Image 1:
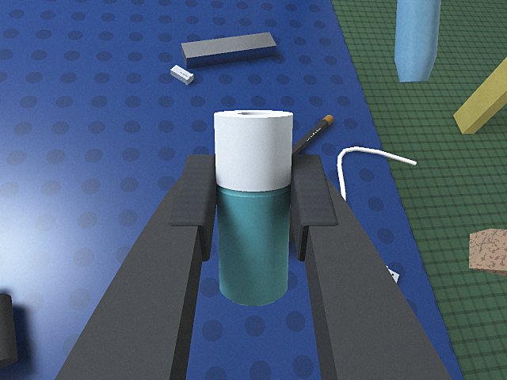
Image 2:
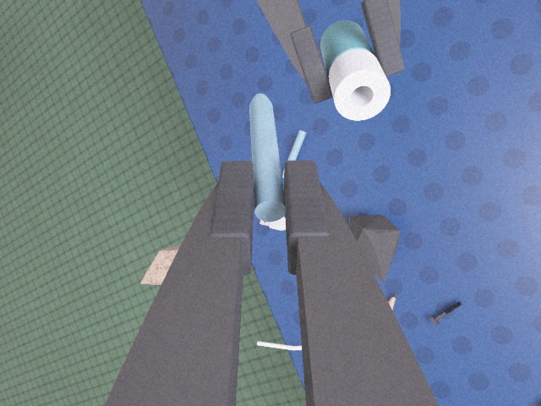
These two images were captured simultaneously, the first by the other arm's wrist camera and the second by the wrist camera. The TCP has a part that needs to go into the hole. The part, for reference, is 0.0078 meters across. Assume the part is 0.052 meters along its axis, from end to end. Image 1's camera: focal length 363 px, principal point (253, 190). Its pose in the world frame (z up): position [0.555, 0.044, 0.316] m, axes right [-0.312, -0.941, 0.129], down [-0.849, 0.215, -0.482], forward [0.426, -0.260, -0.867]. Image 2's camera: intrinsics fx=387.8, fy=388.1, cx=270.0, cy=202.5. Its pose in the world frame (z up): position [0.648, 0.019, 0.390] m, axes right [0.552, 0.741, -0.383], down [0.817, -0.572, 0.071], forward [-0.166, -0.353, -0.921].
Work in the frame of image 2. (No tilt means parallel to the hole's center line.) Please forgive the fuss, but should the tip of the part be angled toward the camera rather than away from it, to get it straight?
No

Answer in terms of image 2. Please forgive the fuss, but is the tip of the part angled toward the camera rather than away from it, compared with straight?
Yes

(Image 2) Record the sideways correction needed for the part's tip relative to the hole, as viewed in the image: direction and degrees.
Right, 2.8°

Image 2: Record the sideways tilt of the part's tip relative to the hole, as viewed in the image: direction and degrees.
Left, 2.8°

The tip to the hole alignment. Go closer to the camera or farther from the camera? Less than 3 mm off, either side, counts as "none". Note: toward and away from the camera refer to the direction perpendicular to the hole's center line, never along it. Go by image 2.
farther

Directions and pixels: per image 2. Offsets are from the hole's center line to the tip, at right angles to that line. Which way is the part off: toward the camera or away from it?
Toward the camera, 11 mm.

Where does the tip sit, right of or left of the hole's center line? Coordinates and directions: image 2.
left

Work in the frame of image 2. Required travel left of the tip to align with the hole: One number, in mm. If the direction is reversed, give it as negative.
-35

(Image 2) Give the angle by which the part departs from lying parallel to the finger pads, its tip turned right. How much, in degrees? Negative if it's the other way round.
-3.4
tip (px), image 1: (413, 81)
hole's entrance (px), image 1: (253, 113)
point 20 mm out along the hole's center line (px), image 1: (253, 28)
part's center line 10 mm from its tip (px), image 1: (416, 28)
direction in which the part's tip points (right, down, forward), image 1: [0.04, 0.97, 0.24]
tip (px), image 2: (260, 100)
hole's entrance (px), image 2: (362, 96)
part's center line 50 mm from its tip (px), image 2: (270, 205)
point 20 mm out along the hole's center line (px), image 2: (373, 126)
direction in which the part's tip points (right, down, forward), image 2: [-0.07, -0.71, 0.70]
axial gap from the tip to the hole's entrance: 8 mm
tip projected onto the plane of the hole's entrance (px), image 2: (260, 89)
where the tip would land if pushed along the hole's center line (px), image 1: (408, 121)

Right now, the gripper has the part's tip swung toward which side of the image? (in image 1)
Right
